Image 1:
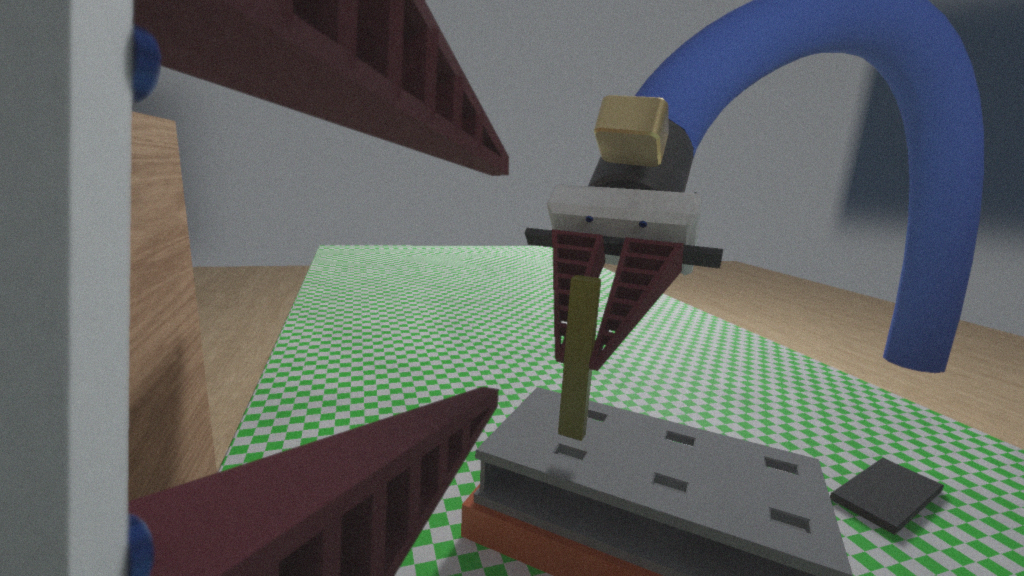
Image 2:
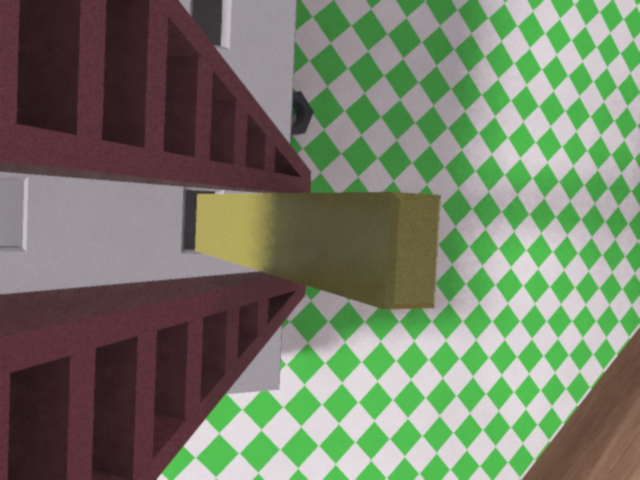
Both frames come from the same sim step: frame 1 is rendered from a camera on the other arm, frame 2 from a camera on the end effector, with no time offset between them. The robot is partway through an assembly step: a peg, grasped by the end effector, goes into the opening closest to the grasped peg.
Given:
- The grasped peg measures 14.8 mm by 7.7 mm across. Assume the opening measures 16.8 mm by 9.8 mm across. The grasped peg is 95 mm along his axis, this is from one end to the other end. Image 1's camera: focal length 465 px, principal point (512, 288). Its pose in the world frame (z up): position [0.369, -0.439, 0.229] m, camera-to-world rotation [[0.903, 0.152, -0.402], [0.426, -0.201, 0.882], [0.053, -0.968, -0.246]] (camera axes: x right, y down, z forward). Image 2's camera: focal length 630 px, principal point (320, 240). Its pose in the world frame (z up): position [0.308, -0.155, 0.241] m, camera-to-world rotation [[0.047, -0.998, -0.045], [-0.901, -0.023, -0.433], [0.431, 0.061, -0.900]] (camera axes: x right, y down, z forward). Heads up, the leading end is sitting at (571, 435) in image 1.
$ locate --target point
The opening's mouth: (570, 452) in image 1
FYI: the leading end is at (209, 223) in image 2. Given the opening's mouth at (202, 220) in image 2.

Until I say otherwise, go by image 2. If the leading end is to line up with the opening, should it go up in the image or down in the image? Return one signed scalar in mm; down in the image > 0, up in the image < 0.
0

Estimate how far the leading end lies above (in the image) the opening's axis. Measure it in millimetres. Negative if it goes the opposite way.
0

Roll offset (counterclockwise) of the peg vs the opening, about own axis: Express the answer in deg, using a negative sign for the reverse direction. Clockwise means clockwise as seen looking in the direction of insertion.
0
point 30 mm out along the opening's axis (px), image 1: (574, 406)
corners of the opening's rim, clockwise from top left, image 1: (559, 444), (586, 452), (581, 460), (553, 452)
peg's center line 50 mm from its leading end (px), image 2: (281, 233)
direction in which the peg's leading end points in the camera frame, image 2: [-0.43, -0.06, 0.90]
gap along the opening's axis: 11 mm
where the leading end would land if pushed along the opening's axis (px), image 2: (199, 221)
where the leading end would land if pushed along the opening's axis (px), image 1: (570, 451)
